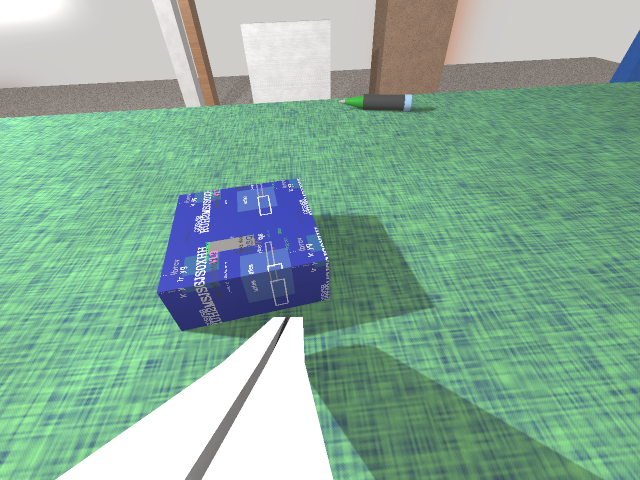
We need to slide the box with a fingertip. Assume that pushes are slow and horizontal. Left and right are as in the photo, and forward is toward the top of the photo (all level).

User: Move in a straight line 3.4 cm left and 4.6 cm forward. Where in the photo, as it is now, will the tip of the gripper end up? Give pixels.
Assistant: (234, 260)

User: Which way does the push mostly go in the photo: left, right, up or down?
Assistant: up

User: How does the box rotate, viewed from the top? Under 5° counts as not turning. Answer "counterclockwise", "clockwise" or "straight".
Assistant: clockwise

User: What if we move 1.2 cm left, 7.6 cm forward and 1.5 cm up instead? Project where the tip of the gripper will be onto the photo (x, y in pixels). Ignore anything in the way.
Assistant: (275, 207)

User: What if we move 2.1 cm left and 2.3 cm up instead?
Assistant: (229, 302)
